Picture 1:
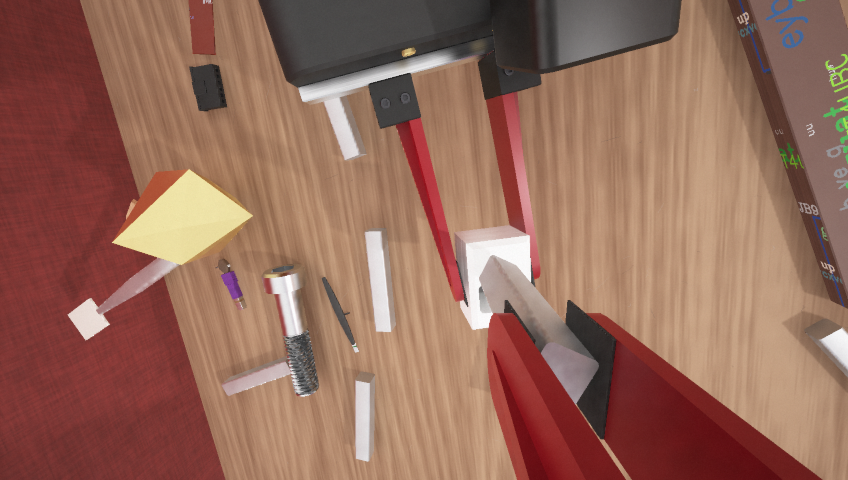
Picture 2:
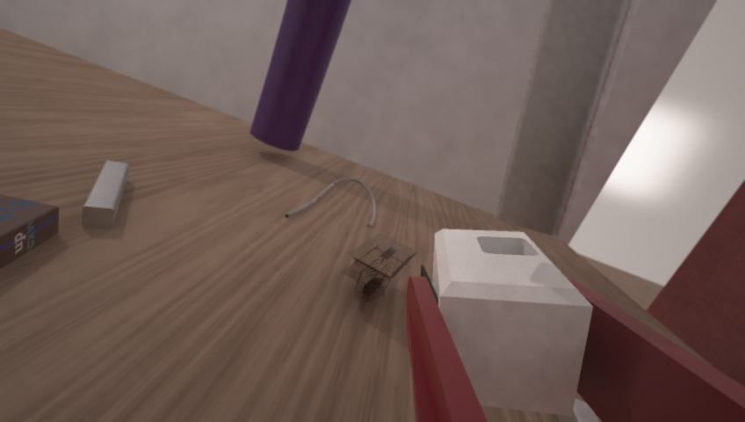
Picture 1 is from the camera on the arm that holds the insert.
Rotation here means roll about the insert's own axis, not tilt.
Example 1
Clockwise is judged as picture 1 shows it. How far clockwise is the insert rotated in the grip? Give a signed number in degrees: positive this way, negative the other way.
24.1
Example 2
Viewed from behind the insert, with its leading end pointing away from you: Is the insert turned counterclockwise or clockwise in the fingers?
clockwise
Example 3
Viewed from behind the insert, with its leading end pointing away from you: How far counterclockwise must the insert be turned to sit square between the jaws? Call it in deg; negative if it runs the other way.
24.1
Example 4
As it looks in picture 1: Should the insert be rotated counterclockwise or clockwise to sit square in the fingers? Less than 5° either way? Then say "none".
counterclockwise
